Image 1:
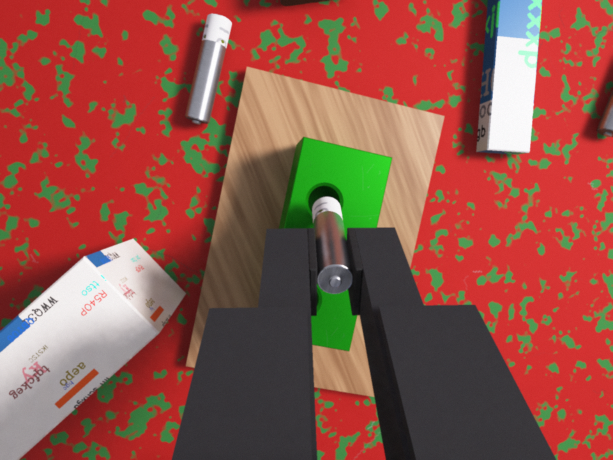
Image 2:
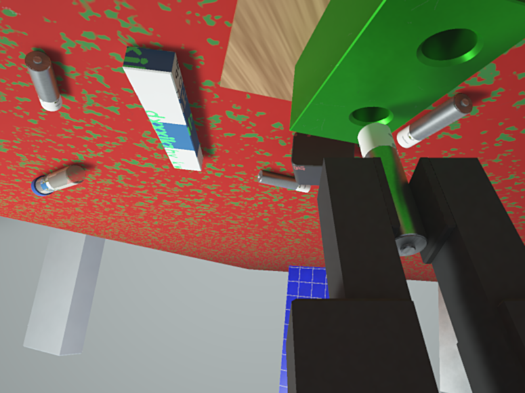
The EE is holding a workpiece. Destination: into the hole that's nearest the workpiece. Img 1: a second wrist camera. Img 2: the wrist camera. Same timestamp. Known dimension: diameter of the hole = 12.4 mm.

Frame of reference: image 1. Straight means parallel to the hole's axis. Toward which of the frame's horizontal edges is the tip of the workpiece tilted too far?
Toward the top edge
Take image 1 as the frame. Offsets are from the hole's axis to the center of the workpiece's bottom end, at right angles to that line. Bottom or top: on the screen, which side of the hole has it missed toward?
bottom
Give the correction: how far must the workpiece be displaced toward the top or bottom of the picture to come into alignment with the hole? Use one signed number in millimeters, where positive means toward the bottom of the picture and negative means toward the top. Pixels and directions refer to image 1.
-2.6 mm
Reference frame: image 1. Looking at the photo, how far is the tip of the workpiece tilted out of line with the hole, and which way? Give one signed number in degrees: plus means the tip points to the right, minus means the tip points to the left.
5°
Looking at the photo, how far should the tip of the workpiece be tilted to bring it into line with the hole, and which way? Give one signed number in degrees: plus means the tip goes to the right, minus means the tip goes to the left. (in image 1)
-5°
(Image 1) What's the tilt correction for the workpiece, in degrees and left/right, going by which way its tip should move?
5° left
